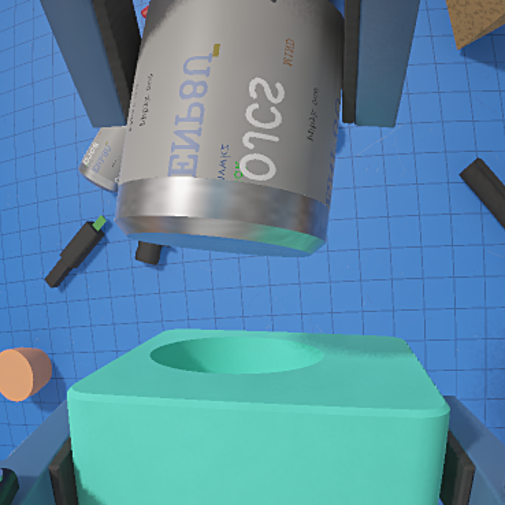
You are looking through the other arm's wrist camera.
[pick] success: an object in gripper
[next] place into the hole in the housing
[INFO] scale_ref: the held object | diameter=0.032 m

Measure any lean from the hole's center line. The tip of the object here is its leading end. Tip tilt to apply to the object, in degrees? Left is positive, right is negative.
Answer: -6.0°

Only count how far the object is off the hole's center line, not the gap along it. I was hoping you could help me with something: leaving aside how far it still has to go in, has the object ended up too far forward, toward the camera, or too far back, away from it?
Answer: forward

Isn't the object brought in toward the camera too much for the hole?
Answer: Yes

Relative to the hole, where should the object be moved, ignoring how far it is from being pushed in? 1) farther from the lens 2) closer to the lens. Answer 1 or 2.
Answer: 1

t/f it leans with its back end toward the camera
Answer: false

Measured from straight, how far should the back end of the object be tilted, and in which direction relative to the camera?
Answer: 5.6°, toward the camera

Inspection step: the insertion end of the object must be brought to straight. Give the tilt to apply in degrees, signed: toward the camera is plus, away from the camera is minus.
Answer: -5.6°

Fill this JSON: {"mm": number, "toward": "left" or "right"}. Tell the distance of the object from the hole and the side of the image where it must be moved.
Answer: {"mm": 3.1, "toward": "right"}

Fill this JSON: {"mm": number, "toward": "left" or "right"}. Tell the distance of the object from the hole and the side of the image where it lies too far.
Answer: {"mm": 3.1, "toward": "left"}
